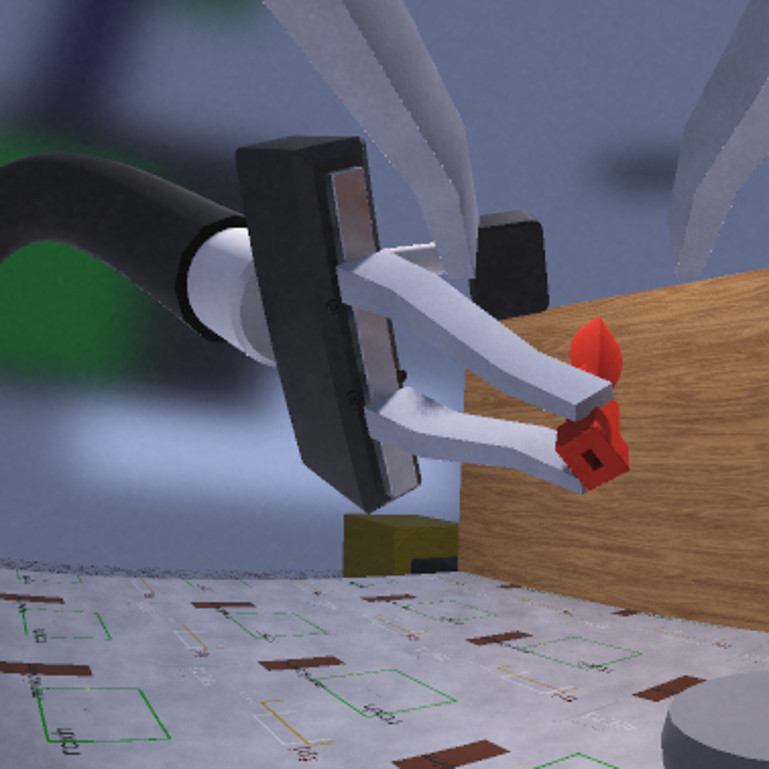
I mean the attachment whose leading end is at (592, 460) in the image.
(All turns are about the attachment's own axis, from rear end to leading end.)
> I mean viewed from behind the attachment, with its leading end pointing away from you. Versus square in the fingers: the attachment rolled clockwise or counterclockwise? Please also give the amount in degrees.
30° clockwise
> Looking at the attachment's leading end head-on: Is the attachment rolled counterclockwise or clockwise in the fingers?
Counterclockwise
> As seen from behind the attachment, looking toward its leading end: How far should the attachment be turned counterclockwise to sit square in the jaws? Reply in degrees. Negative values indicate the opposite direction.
30
